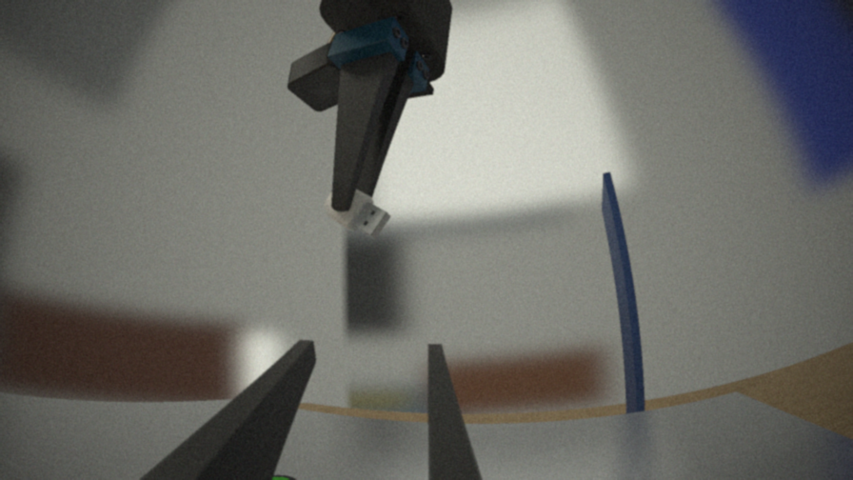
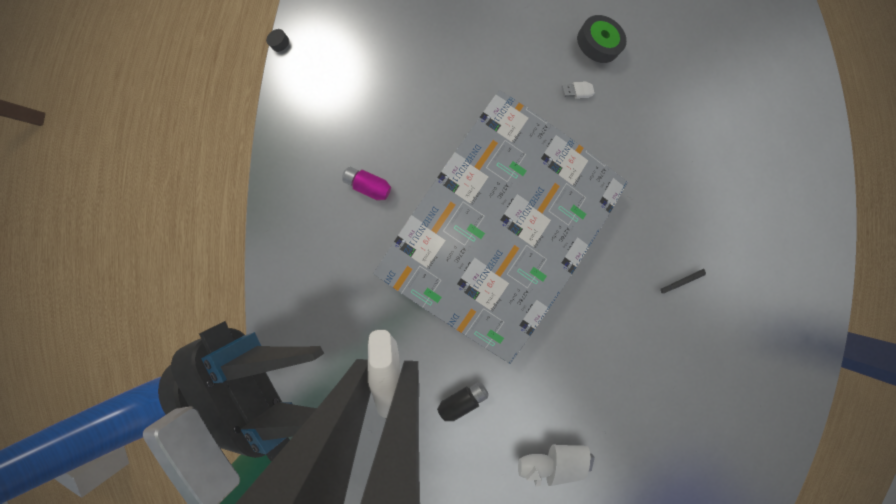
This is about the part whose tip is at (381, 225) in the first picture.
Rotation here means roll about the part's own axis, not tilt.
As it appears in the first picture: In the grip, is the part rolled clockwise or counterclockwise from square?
Clockwise
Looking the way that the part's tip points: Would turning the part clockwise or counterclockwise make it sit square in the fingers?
Clockwise
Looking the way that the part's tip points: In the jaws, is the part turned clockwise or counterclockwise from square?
Counterclockwise
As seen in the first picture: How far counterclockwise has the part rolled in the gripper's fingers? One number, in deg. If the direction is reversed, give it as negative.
-8.7
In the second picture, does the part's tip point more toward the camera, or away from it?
Away
